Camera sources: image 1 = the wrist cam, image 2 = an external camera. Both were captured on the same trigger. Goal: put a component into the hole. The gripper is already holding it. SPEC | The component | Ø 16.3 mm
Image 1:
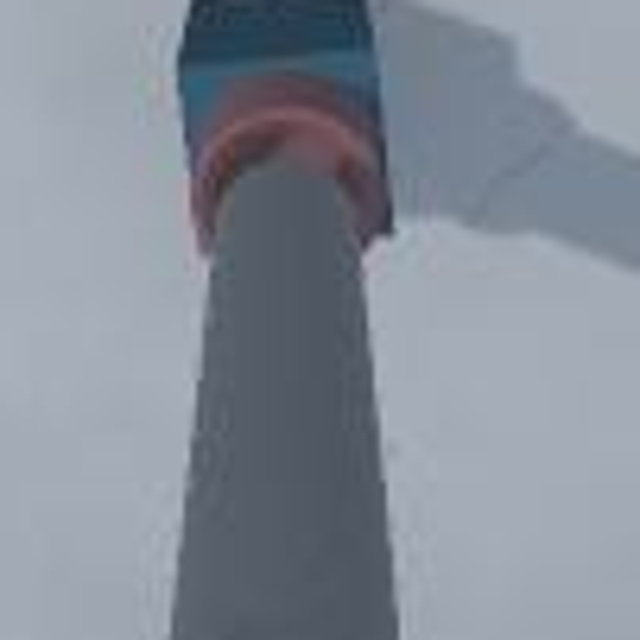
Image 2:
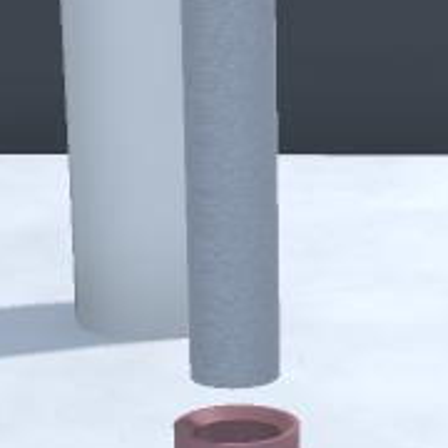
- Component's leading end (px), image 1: [286, 227]
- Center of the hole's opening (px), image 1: [286, 201]
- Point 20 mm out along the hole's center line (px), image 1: [287, 257]
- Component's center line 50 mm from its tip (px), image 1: [286, 406]
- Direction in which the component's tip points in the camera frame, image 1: [0.02, -0.20, 0.98]
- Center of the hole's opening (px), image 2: [236, 424]
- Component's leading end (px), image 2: [235, 375]
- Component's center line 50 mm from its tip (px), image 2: [229, 100]
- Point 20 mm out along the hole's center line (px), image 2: [234, 318]
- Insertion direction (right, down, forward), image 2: [0.03, 0.96, 0.28]
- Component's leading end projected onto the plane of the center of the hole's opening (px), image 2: [236, 424]
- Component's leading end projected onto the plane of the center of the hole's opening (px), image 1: [286, 202]
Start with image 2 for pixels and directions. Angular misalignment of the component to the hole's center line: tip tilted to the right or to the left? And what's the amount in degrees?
0°
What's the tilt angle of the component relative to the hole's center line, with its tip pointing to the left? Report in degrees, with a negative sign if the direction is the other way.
0
